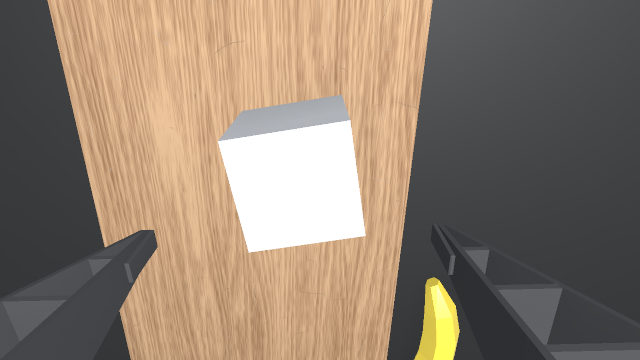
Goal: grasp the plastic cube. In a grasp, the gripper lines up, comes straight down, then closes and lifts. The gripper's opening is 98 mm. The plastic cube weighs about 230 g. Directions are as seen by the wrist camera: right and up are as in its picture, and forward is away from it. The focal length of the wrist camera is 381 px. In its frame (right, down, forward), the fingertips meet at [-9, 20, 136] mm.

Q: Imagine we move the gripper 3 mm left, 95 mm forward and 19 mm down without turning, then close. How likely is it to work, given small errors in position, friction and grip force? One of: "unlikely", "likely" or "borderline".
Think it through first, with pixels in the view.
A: Open fingertips: [218, 245] and [380, 242]
Their height above the table: 40 mm
Way in: clear.
Between the pads: nothing. They close 7 mm to the side of it.
Answer: unlikely

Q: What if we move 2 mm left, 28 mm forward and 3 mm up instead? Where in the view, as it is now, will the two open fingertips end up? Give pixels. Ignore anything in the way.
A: [180, 221] and [407, 216]

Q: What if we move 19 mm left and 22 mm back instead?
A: [62, 249] and [390, 241]
